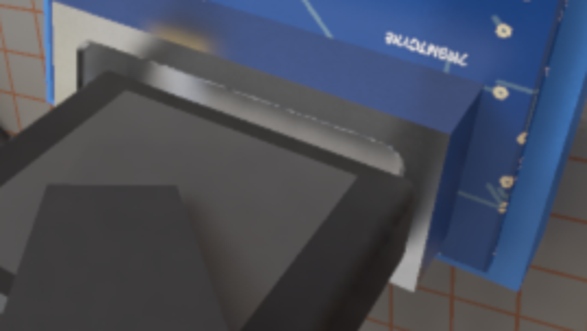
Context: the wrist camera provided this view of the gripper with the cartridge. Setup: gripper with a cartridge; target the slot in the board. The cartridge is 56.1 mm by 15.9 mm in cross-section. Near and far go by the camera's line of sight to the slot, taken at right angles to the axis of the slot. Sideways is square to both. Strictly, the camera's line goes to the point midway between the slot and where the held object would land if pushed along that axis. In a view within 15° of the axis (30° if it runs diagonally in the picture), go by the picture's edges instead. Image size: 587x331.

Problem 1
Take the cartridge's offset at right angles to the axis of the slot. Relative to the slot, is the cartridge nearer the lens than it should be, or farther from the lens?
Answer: Nearer
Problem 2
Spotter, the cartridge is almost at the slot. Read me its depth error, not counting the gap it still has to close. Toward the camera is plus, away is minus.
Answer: +0.9 mm
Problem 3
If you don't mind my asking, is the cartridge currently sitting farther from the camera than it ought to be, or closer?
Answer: closer
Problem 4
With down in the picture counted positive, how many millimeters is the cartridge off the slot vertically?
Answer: 4.8 mm
